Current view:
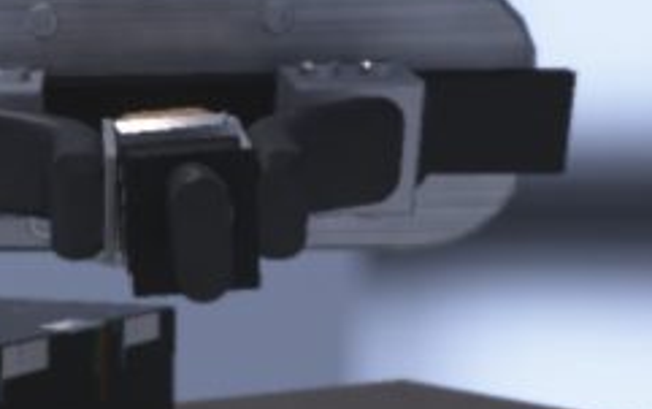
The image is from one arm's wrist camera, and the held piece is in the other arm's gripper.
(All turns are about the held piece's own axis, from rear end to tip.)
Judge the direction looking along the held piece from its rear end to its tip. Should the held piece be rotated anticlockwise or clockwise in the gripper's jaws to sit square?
anticlockwise
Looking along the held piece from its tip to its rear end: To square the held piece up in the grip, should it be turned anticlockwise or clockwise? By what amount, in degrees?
4.2 deg clockwise
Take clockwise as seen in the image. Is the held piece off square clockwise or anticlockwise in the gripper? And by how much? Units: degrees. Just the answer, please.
4.2 deg anticlockwise
